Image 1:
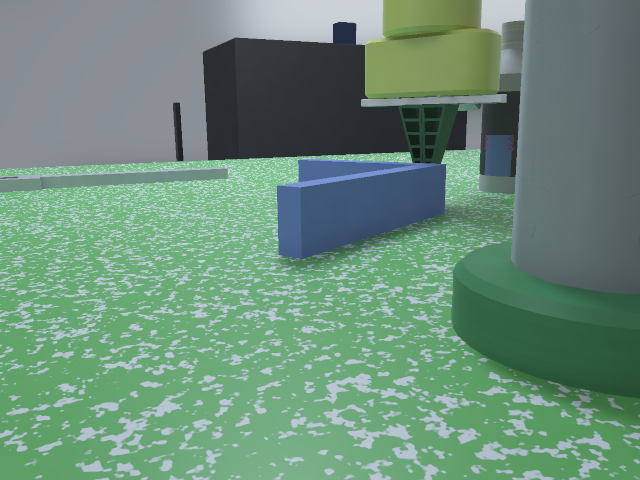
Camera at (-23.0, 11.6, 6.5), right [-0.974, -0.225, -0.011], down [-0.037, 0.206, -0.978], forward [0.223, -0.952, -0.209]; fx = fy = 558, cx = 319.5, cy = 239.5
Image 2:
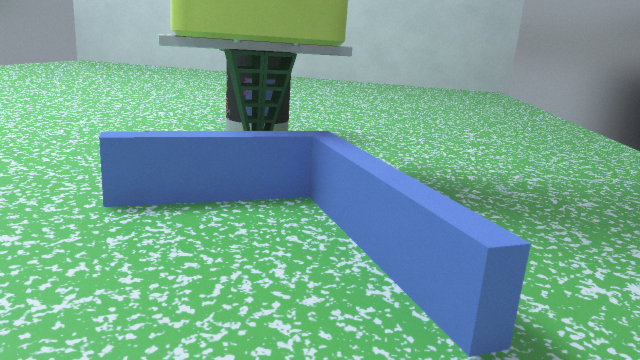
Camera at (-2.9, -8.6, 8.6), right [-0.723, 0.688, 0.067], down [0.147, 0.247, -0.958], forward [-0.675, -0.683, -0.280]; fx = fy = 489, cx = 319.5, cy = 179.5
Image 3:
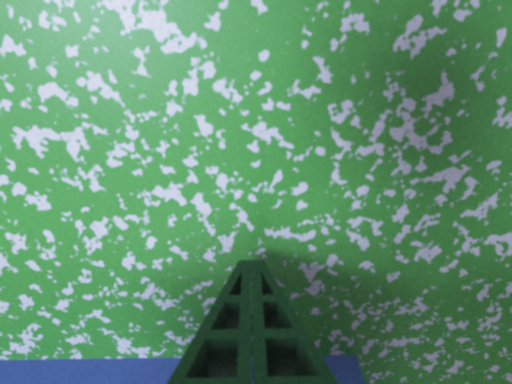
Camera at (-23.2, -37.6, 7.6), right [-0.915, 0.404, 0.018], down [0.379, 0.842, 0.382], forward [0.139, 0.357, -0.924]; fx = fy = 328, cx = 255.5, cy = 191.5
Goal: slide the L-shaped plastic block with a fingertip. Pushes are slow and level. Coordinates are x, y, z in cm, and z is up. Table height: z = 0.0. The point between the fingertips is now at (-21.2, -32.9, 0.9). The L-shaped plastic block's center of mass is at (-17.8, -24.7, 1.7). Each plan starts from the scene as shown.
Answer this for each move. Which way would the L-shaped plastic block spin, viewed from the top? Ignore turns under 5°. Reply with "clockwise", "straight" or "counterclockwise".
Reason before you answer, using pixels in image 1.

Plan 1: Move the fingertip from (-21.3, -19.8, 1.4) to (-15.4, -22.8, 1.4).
Center of mass: (368, 194)
Path: (418, 212) to (327, 202)
Looking along the push, its line passes 2.8 cm left of the center of mass.
Pushing on the left turns it clockwise.
Answer: clockwise

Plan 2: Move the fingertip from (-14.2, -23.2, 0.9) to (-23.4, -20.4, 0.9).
Center of mass: (368, 194)
Path: (310, 209) to (455, 220)
Looking along the push, its line passes 2.5 cm right of the center of mass.
Pushing on the right turns it counterclockwise.
Answer: counterclockwise

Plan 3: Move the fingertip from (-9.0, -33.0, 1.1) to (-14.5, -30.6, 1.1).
Center of mass: (368, 194)
Path: (279, 186) to (337, 190)
Looking along the push, its line passes 4.1 cm left of the center of mass.
Pushing on the left turns it clockwise.
Answer: clockwise

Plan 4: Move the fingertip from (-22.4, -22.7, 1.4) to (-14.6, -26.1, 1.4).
Center of mass: (368, 194)
Path: (438, 204) to (326, 195)
The line of the push goes through the center of mass.
That leaves almost no lever to turn it.
Answer: straight

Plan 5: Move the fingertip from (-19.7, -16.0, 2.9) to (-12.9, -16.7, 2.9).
Center of mass: (368, 194)
Path: (381, 192) to (257, 188)
Looking along the push, its line passes 8.5 cm left of the center of mass.
Pushing on the left turns it clockwise.
Answer: clockwise
